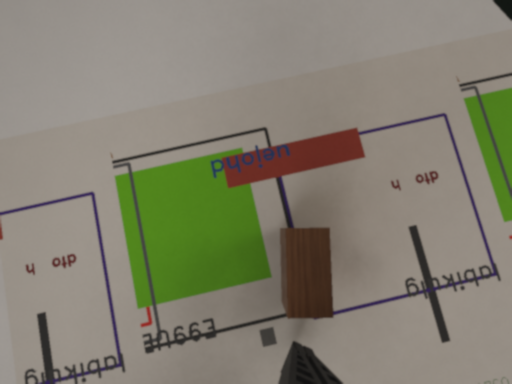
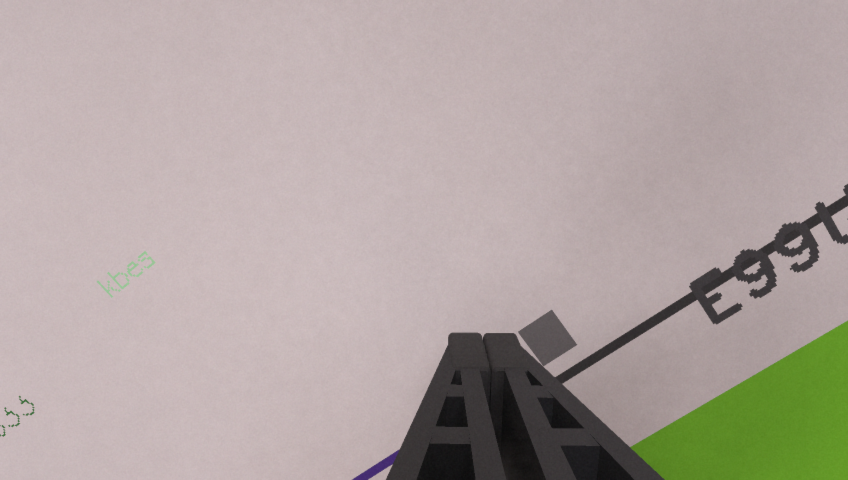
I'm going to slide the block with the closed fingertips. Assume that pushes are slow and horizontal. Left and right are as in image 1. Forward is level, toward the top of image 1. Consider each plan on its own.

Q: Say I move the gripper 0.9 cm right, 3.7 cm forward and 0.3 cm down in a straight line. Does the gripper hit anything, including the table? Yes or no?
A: Yes

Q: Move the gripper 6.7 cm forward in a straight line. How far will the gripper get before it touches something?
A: About 1.8 cm

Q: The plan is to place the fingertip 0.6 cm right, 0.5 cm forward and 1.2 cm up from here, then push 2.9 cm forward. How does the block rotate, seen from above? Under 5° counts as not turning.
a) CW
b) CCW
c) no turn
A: c

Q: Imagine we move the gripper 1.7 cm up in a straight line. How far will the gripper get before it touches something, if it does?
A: All the way

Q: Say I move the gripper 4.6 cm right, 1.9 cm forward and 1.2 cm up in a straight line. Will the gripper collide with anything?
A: No

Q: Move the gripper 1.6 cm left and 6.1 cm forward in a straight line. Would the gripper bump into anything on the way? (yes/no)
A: yes

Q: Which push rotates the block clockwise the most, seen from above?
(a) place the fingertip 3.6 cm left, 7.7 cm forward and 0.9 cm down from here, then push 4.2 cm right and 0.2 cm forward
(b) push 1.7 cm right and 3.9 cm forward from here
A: (a)
